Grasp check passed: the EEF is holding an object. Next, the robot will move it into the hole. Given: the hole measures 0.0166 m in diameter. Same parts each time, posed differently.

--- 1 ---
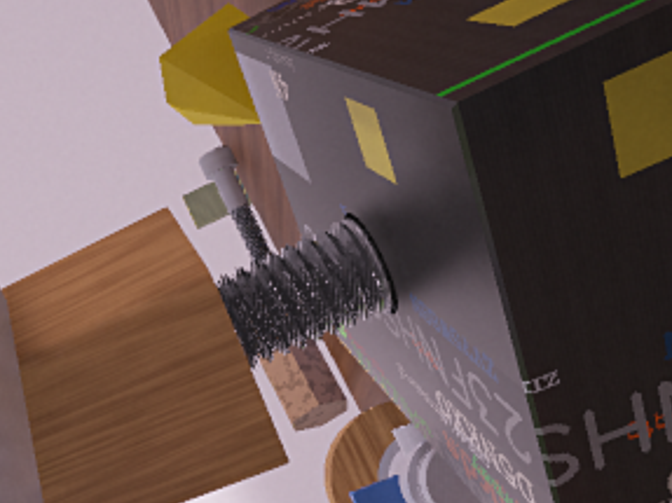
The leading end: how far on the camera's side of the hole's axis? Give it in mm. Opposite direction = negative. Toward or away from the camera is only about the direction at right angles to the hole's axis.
0.0
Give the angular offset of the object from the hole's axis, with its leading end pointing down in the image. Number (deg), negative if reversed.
0
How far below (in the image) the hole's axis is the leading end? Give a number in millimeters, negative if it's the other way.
0.0

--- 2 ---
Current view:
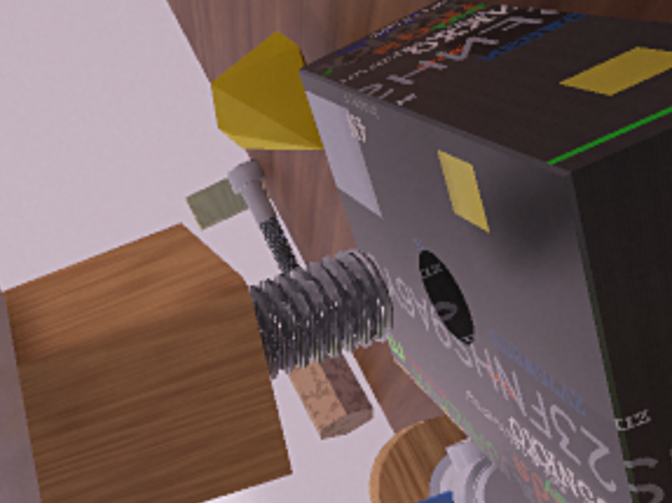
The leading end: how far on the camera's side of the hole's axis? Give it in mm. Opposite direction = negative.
+2.0
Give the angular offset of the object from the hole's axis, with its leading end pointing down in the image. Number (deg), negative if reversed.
+4
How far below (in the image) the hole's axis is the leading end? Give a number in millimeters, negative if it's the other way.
-5.3

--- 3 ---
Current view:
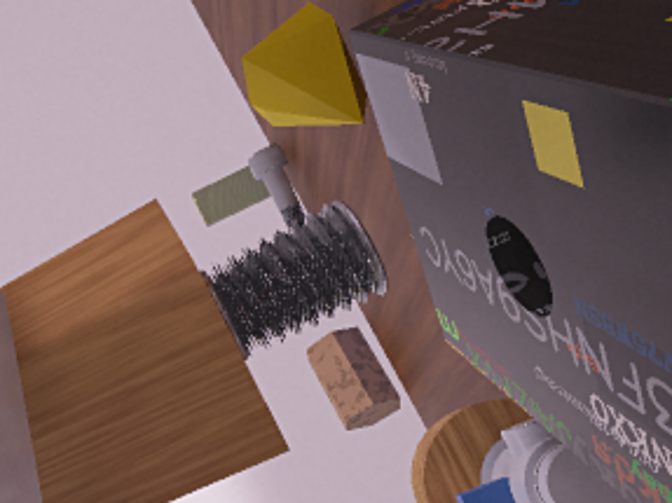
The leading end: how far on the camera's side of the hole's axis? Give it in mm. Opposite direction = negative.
+5.4
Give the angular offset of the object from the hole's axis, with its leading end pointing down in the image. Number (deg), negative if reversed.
-2
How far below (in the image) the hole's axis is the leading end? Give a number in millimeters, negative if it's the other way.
-12.2

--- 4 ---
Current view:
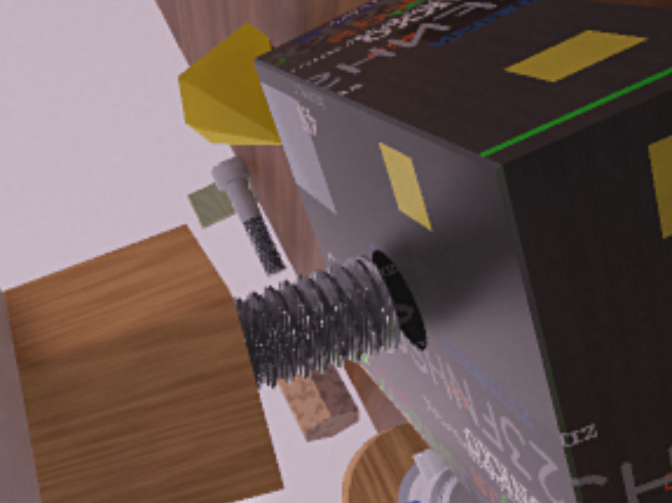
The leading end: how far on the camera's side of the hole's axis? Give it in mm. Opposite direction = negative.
-1.5
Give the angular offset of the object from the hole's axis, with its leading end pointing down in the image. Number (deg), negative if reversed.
+6
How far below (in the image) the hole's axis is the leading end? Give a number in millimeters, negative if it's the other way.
-0.8

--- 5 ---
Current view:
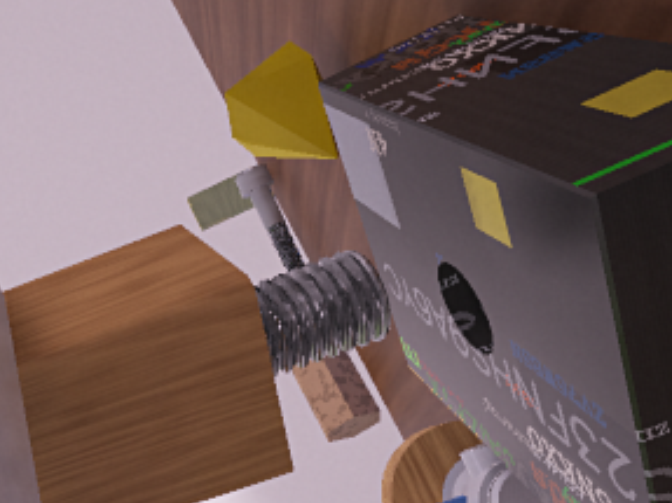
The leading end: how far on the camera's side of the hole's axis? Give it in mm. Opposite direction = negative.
+4.0
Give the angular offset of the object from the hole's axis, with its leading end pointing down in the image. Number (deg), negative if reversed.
+3
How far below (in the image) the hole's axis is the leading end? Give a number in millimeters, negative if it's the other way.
-8.3

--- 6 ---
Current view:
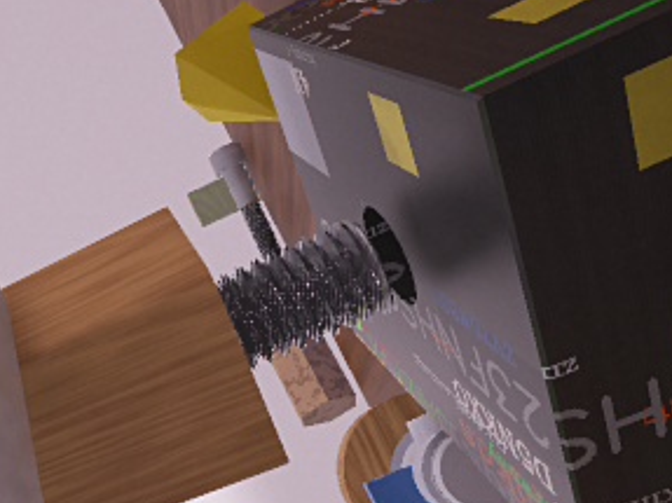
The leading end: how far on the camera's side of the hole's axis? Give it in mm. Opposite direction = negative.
+3.6
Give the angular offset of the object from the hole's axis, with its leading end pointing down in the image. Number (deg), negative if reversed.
0
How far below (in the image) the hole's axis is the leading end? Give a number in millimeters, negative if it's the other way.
0.0
